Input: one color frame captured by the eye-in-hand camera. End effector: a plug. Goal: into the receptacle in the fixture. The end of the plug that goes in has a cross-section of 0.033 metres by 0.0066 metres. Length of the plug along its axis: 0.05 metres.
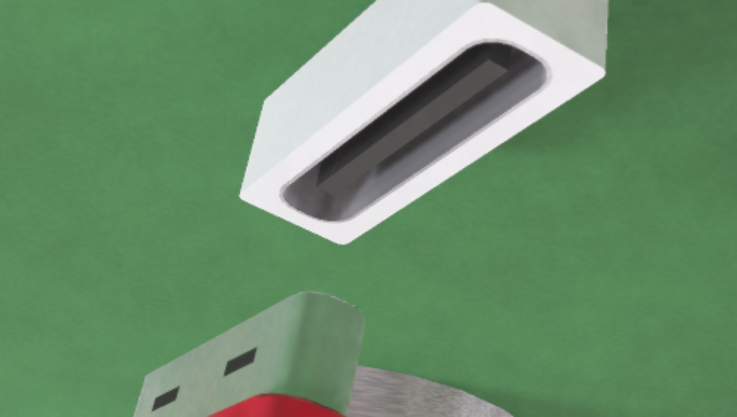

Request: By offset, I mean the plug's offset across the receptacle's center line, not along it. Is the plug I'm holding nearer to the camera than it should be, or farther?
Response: It's farther than it should be.
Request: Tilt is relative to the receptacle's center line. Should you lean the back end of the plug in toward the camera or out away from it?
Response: toward
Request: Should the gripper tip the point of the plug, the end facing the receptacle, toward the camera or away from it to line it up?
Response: Away from it
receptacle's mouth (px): [402, 141]
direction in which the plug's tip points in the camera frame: [0.17, -0.80, 0.57]
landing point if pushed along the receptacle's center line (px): [280, 206]
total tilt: 3°
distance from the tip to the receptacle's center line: 17.6 mm
